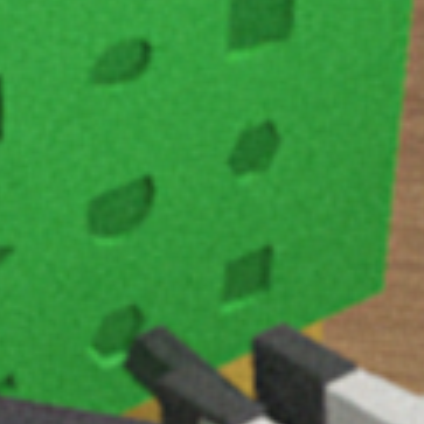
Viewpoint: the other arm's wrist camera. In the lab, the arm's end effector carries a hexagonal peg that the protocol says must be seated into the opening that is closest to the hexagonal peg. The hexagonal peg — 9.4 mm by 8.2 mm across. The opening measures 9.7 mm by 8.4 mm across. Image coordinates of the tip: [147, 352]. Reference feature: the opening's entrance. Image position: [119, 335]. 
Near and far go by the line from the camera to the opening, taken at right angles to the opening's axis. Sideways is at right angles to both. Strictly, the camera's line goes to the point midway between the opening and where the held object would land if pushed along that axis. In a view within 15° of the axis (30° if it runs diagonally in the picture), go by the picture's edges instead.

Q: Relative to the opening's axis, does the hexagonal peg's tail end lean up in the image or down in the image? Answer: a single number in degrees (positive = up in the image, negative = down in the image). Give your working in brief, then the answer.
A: Tip at [147, 352]
10 mm back along its center line: [192, 390]
If it were straight, that would be at [191, 388]
The difference has a component of 1.1 px down in the image
At about 7.29 px/mm, that's 1.1 / 7.29 = 0.2 mm
Its tail end leans asin(0.2 / 10) = 1° that way, so its tip points up in the image
Final answer: -1

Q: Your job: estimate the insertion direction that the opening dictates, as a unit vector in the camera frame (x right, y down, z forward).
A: [-0.64, -0.51, 0.57]

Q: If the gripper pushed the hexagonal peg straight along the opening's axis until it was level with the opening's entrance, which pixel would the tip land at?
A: [124, 333]
